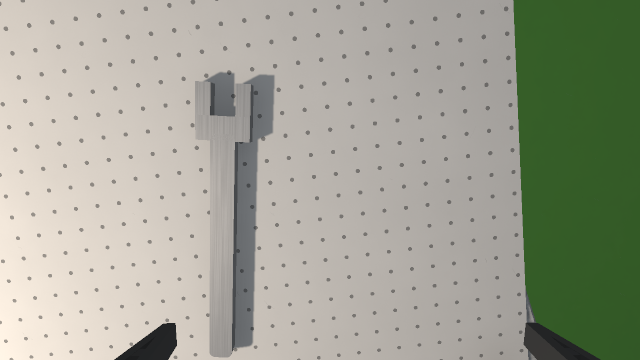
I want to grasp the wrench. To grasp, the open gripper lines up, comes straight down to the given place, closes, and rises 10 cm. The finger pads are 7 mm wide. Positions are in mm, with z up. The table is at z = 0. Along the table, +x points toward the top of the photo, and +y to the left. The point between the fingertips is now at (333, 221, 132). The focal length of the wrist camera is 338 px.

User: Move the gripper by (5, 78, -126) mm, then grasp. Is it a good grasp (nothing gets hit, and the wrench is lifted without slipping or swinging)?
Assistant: Yes.
